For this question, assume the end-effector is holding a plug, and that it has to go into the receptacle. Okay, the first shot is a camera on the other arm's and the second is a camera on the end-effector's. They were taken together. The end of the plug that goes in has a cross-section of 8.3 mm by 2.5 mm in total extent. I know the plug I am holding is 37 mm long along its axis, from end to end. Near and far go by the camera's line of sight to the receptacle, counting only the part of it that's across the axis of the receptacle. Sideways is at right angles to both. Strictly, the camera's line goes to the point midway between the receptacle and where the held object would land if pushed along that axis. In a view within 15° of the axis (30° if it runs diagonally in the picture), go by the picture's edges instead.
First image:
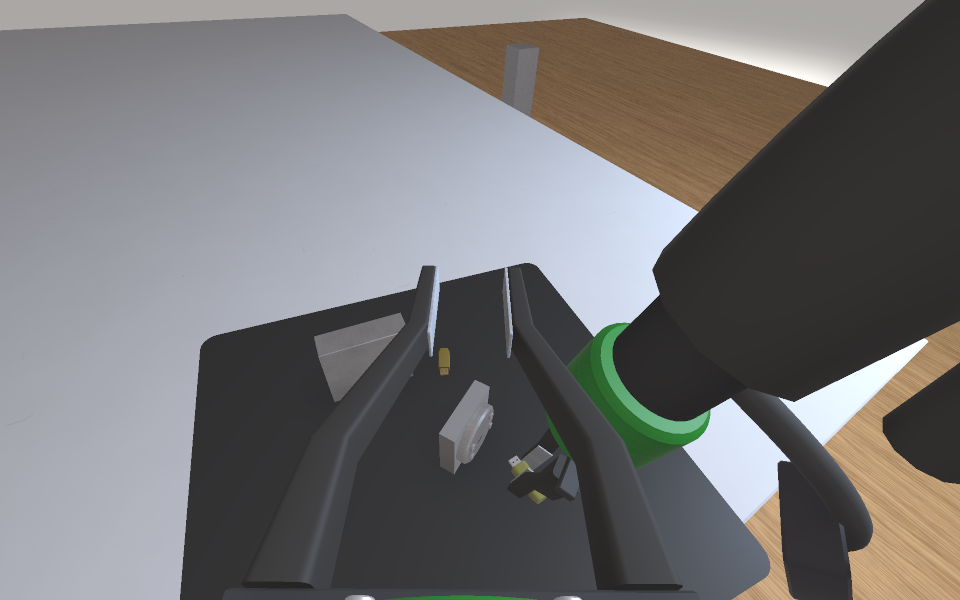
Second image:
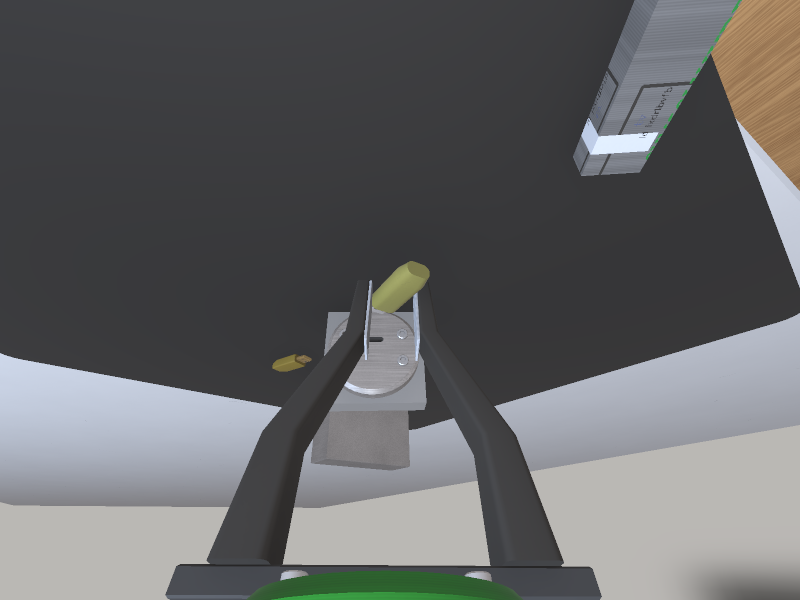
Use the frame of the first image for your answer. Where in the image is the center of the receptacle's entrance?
(479, 439)

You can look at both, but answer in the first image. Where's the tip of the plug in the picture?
(512, 458)

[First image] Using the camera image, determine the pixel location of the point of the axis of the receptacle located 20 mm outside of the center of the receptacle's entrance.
(502, 451)

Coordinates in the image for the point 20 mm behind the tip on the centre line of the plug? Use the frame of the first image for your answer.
(528, 479)

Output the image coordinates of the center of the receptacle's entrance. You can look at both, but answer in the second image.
(375, 339)

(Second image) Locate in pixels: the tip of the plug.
(376, 310)

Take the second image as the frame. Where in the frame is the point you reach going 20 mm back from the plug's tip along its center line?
(397, 290)

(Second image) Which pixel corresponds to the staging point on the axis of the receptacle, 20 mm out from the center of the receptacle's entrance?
(374, 320)

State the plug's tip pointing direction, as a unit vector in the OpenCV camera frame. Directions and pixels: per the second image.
[-0.50, 0.43, 0.75]

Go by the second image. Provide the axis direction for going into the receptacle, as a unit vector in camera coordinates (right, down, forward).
[-0.03, 0.53, 0.85]

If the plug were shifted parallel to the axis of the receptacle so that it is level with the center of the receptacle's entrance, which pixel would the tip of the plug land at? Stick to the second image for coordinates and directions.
(377, 339)

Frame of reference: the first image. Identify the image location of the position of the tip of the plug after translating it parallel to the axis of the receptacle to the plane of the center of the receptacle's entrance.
(479, 440)

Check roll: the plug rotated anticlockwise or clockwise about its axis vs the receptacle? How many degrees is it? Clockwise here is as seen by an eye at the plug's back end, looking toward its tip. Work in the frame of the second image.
Clockwise, 2 degrees

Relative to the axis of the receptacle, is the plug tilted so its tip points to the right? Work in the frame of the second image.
No

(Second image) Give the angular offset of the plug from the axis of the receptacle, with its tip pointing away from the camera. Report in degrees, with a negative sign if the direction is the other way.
+5

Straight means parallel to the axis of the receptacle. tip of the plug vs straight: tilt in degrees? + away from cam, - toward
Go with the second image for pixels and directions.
+5°
